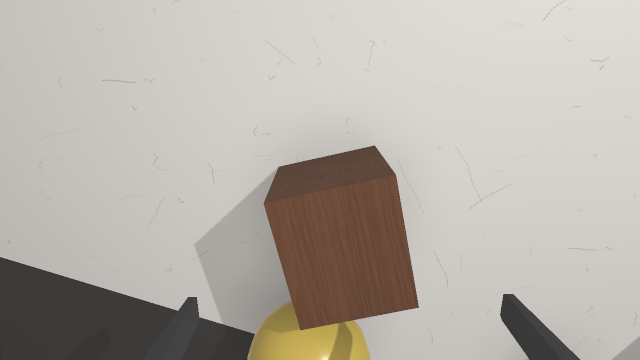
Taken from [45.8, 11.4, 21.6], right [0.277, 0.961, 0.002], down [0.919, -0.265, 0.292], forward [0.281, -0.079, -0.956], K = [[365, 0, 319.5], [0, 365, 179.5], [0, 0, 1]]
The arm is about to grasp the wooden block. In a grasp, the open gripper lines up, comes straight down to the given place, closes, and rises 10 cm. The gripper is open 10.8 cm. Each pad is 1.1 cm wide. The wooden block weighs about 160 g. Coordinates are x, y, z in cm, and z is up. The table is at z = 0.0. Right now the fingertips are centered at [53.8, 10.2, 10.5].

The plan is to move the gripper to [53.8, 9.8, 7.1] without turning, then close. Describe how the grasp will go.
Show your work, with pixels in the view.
Open fingertips: [215, 260] and [457, 258]
Their height above the table: 7.1 cm
Way in: clear.
Between the pads: nothing. They close 0.7 cm short of it.
Answer: The fingers miss it, and close on air.

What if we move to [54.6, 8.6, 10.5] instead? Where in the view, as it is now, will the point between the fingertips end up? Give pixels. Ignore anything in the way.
[312, 333]

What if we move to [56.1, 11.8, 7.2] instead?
[389, 292]
